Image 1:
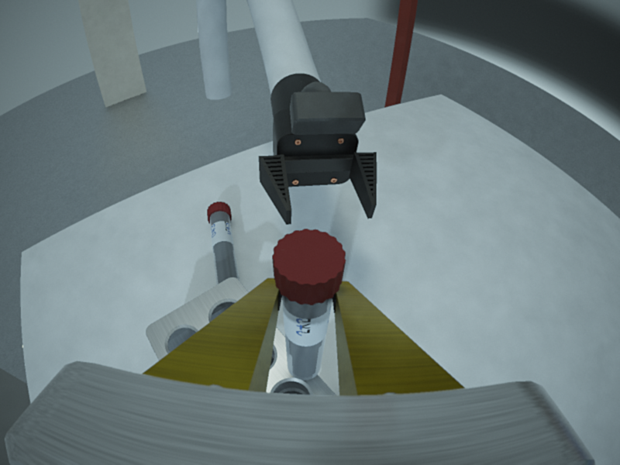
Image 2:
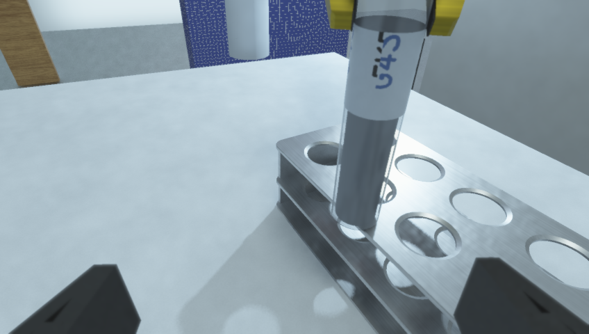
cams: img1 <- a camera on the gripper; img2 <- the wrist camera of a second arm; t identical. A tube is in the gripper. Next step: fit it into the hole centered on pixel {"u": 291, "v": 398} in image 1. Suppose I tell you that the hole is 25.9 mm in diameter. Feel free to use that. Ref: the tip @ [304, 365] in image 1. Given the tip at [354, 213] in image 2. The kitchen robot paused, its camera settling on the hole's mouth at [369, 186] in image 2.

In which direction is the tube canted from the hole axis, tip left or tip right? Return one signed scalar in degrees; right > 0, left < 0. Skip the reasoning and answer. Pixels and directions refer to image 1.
0
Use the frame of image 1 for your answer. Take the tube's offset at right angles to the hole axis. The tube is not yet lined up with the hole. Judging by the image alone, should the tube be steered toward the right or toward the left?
Toward the left
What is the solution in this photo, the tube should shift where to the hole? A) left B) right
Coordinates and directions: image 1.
A
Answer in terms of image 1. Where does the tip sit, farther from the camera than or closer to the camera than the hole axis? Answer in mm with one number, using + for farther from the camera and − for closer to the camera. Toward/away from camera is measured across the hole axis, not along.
23.7
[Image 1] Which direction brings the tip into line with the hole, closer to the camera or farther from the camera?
Closer
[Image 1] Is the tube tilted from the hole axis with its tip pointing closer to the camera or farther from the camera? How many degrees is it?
Closer, 3°
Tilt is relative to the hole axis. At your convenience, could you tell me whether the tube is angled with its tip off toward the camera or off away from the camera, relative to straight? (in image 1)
Toward
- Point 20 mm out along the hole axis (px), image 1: [290, 391]
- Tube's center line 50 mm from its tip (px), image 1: [305, 333]
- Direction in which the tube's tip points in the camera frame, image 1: [-0.02, 0.70, 0.71]
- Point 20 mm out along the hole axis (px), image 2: [375, 156]
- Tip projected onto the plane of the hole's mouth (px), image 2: [354, 214]
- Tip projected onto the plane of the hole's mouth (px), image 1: [303, 365]
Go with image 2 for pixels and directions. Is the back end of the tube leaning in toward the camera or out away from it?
toward
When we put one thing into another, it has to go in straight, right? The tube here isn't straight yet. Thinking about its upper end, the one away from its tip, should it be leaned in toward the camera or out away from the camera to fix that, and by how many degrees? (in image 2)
Out away from the camera, 3 degrees.
